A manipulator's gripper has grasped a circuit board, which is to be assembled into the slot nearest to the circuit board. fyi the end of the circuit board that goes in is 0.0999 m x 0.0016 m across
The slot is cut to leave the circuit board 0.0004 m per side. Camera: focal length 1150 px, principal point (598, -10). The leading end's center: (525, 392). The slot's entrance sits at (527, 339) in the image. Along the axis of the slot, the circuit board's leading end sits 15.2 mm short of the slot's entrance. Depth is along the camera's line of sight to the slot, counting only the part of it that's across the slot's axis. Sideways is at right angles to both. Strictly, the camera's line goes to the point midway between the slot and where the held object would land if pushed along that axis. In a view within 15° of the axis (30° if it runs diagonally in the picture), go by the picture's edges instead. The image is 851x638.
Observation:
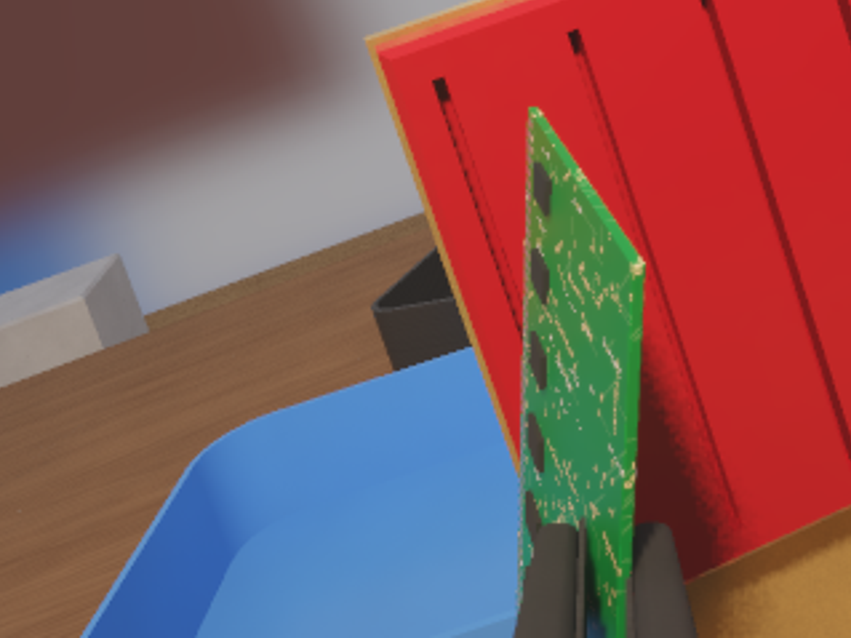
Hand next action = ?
Tilt the circuit board's rear end 10 degrees towards the camera, pivoting on its leading end. Roll it 18 degrees counterclockwise, as seen from its rear end. Shift the circuit board 4.0 mm right and 2.3 mm towards the camera. Then push it straight in.
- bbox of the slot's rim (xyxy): [435, 86, 615, 580]
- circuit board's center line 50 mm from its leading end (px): (604, 605)
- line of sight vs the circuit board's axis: 33 degrees
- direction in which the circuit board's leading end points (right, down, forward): [-0.26, -0.21, 0.94]
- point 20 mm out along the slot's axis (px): (546, 379)
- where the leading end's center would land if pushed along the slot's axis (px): (512, 360)
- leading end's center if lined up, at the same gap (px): (541, 369)
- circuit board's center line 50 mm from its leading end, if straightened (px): (587, 542)
